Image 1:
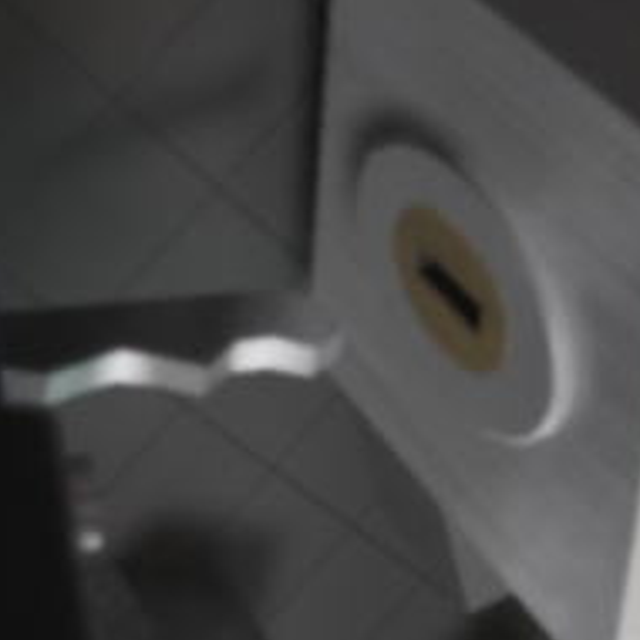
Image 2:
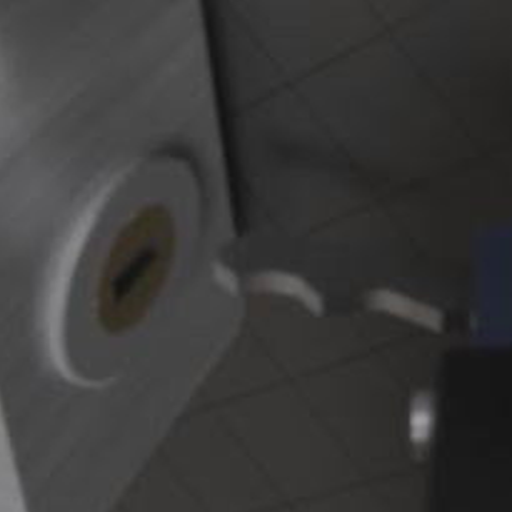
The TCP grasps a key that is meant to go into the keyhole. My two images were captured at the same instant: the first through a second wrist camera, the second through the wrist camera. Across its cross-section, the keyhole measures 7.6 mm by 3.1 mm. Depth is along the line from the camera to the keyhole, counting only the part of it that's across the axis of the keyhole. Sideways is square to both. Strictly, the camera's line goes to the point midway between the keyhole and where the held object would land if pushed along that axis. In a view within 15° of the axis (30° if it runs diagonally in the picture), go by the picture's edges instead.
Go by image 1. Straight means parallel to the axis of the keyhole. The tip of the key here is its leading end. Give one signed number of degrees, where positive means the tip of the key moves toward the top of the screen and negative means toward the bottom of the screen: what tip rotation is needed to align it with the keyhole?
14.9

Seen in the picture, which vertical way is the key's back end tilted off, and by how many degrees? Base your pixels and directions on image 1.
Up, 14.9°

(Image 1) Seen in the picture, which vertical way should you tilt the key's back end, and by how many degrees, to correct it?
Down, 14.9°

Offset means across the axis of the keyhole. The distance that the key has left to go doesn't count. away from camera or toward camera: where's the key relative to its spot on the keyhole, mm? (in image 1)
away from camera, 3.0 mm

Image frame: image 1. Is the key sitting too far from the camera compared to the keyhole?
Yes

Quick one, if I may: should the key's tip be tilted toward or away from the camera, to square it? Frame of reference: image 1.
Away

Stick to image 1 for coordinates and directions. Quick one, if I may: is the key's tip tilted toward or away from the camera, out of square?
Toward
